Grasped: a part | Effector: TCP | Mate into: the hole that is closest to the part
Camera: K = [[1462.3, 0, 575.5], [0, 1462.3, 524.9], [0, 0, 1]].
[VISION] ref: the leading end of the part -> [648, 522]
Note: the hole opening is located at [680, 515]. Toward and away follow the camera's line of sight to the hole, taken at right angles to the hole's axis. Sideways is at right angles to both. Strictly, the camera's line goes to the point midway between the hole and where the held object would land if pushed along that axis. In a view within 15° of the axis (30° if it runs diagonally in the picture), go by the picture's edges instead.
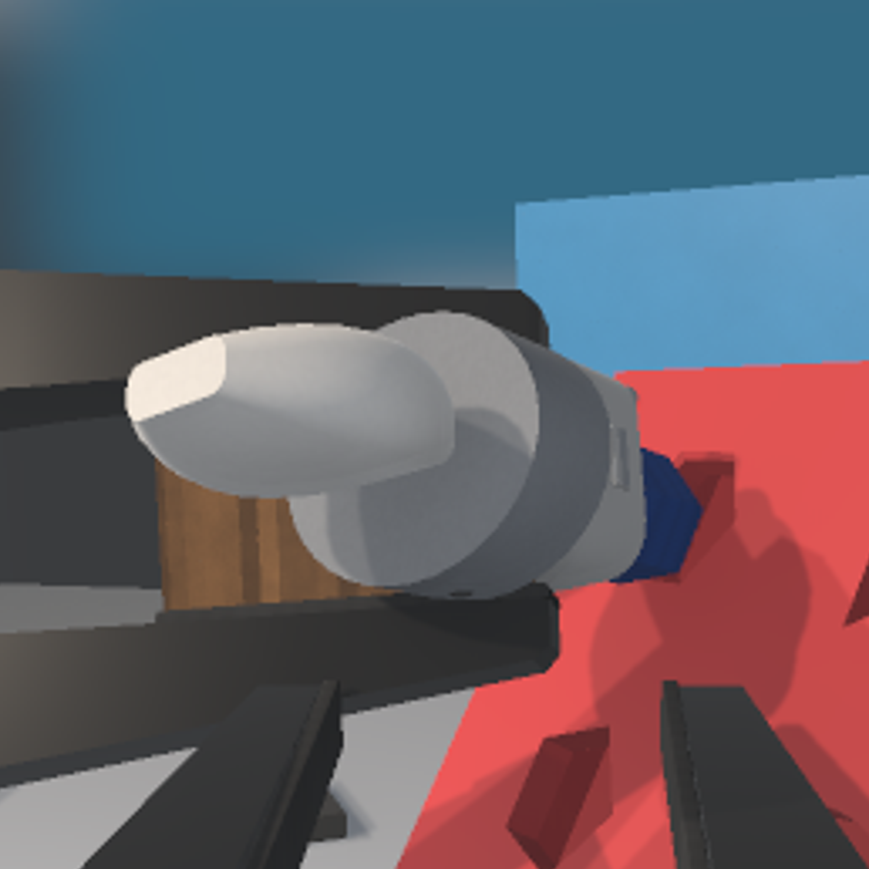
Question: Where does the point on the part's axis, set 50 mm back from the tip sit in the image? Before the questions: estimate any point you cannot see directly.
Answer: [359, 434]
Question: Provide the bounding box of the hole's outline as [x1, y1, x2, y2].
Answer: [632, 456, 730, 577]
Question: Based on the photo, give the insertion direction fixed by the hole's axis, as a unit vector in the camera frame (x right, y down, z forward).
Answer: [0.72, 0.44, 0.54]
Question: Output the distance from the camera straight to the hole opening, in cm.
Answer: 18.2 cm
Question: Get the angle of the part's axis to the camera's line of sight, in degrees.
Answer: 34 degrees
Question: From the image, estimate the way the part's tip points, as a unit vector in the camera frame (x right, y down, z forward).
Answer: [0.58, 0.16, 0.80]
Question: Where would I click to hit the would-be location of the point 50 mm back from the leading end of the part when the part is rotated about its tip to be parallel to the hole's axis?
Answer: [312, 306]
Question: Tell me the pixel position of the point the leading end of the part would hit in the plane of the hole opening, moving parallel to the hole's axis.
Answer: [674, 539]
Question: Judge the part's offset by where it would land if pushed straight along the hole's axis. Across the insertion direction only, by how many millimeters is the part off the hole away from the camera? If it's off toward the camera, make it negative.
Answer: -1.7 mm
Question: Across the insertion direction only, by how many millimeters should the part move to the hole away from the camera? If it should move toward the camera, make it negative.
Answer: +1.7 mm
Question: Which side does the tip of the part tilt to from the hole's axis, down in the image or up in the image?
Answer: up
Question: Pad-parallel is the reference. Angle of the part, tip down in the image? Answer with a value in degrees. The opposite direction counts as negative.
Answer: -2
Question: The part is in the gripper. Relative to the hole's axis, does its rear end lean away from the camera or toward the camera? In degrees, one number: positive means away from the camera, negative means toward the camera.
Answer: -22
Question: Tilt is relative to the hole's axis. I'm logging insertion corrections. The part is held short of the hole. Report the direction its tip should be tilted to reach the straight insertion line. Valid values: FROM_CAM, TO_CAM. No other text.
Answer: TO_CAM
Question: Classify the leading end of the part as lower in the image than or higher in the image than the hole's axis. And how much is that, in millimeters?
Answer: lower, 2.9 mm
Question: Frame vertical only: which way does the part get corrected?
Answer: Toward the top
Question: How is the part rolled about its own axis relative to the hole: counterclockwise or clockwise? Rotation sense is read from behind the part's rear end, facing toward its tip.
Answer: counterclockwise
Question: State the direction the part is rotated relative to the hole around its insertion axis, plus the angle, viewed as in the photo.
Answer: counterclockwise, 20°
